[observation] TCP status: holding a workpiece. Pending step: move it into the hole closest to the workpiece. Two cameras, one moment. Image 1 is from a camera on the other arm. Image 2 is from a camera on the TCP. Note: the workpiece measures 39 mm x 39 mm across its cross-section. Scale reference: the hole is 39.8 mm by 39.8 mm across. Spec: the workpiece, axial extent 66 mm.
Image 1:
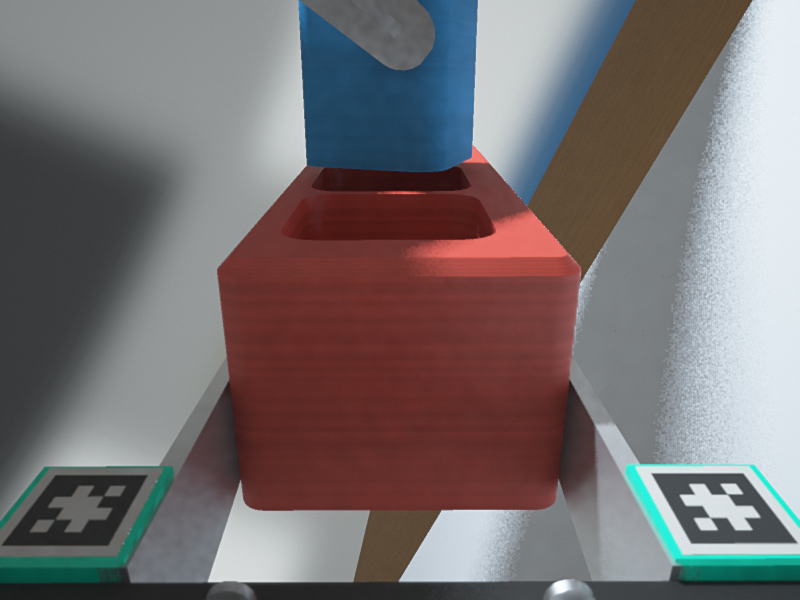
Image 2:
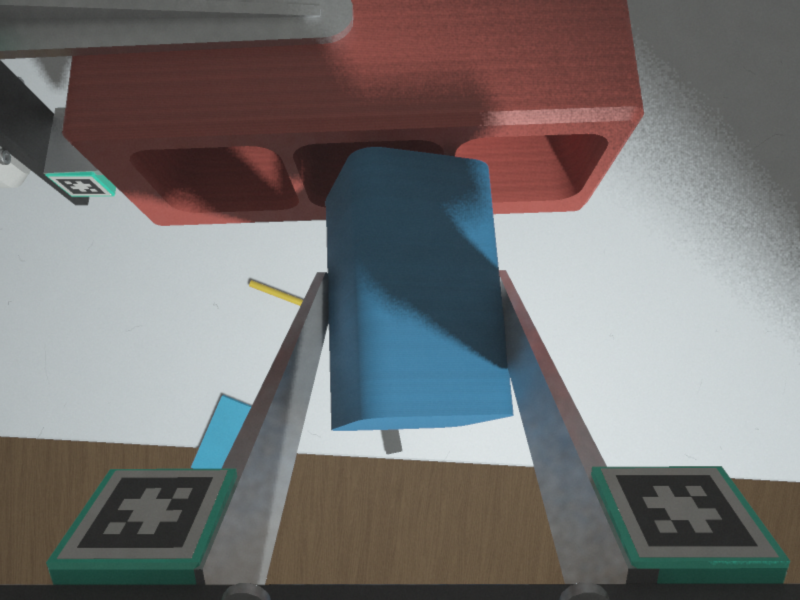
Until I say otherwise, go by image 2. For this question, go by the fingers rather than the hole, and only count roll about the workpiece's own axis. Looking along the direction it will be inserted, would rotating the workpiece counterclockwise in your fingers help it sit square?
Yes
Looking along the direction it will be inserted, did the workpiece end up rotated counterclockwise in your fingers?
No
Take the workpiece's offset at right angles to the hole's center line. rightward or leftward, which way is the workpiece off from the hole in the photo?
rightward
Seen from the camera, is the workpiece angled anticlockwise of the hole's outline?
No
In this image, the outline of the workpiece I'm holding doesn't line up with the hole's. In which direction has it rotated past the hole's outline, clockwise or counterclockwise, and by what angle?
Clockwise, 20°.
